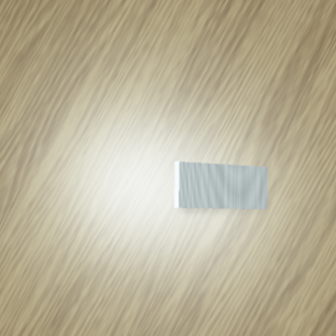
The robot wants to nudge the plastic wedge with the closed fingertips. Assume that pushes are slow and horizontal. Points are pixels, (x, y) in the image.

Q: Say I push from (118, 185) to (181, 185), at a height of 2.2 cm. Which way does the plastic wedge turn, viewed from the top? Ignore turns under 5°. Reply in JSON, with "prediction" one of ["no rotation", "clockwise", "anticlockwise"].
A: {"prediction": "no rotation"}
